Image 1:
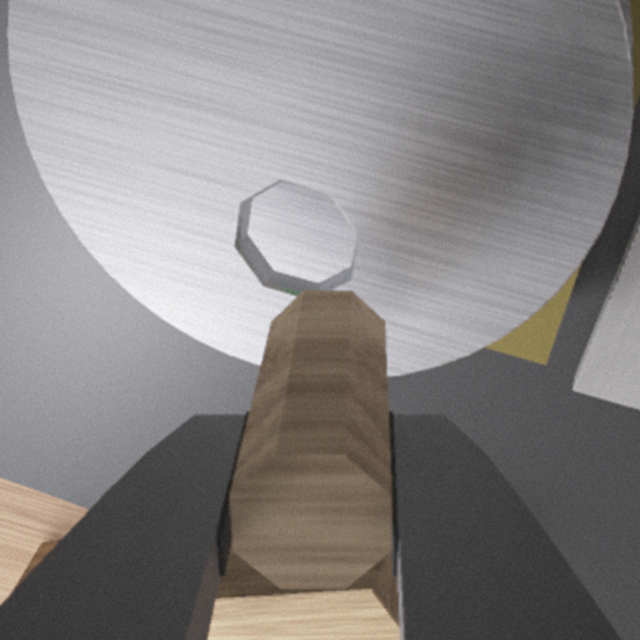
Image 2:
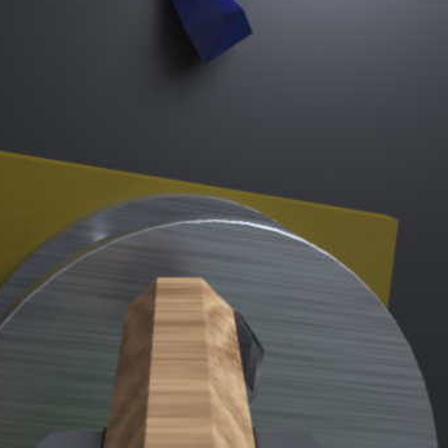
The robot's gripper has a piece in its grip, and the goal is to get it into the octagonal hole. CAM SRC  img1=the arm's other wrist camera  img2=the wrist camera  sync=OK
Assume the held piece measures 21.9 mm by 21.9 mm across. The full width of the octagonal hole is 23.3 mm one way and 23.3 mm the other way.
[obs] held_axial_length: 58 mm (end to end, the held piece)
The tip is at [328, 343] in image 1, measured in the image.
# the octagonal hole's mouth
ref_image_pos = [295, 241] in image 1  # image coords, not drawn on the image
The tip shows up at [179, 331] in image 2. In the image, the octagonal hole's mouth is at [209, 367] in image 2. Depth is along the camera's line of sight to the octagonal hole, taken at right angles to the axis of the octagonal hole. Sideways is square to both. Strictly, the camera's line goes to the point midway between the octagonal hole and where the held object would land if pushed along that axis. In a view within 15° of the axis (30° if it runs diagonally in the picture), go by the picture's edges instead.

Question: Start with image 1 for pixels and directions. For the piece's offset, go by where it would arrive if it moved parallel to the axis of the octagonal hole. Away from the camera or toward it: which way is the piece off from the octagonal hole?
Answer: away
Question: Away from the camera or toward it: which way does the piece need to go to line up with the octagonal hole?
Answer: toward
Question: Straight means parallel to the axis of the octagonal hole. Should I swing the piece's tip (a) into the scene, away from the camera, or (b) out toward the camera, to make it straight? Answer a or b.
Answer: b
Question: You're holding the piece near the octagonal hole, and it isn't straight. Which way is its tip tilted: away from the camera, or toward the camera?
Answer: away
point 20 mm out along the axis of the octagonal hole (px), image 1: [264, 289]
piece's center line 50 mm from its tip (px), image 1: [314, 489]
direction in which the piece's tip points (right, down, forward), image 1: [0.00, -0.37, 0.93]
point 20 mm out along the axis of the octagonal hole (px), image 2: [236, 411]
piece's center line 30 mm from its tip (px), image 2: [179, 430]
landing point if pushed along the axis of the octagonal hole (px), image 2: [165, 307]
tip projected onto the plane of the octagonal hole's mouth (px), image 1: [346, 307]
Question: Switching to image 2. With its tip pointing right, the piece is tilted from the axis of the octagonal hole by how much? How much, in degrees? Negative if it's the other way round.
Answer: +15
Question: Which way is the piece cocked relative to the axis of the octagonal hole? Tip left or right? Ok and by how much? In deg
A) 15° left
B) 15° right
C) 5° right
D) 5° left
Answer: B
